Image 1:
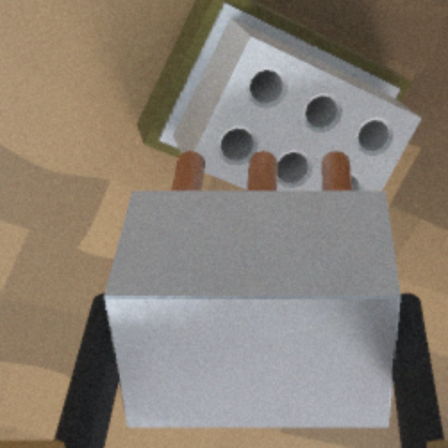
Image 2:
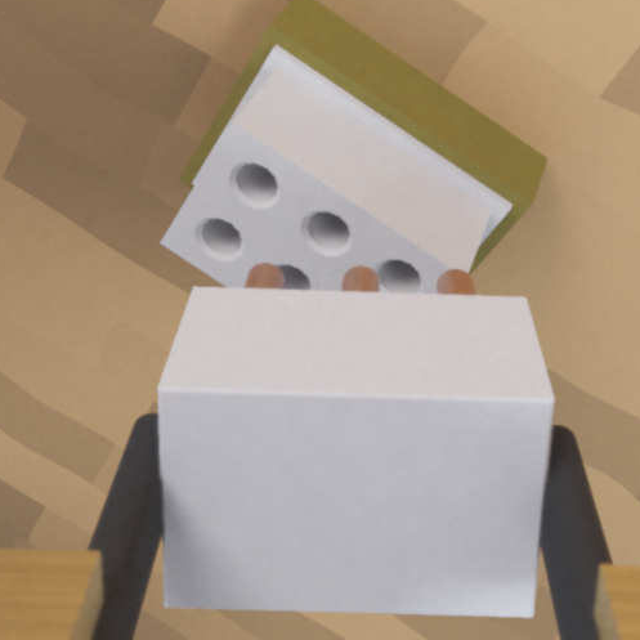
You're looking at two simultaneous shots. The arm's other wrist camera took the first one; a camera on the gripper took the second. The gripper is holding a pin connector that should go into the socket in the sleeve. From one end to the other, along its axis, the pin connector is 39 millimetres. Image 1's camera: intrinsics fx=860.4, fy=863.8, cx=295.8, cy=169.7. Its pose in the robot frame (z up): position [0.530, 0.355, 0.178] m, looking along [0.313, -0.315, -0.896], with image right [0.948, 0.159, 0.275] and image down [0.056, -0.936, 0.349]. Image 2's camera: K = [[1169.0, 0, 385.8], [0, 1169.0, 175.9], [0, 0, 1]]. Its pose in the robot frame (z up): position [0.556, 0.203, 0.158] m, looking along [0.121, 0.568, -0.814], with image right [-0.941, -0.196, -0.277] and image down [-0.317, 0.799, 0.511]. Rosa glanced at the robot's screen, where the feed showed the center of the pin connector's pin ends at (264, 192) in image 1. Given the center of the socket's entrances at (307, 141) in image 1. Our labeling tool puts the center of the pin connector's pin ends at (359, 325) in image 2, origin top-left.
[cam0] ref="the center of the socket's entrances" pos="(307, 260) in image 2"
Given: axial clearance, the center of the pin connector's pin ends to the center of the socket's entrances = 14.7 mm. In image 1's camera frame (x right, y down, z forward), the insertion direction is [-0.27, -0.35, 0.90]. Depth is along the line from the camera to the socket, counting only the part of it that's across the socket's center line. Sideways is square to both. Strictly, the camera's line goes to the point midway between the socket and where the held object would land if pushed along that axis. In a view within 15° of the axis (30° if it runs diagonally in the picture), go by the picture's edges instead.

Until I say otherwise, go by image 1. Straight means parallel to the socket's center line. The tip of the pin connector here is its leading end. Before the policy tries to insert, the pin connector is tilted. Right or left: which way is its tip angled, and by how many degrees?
Right, 16 degrees
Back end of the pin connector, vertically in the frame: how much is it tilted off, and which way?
13°, down
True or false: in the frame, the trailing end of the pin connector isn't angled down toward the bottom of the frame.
False
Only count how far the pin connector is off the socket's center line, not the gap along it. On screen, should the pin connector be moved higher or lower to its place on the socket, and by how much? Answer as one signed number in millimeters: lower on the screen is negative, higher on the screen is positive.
+3 mm
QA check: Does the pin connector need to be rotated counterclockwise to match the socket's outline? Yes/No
No
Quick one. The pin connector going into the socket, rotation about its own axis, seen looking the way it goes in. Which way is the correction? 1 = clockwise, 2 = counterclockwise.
1
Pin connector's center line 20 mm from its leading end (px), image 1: (260, 270)
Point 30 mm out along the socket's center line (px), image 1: (362, 202)
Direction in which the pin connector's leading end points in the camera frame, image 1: [0.00, -0.57, 0.82]
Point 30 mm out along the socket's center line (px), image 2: (225, 401)
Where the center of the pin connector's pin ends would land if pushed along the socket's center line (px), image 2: (390, 260)
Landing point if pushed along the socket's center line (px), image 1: (245, 162)
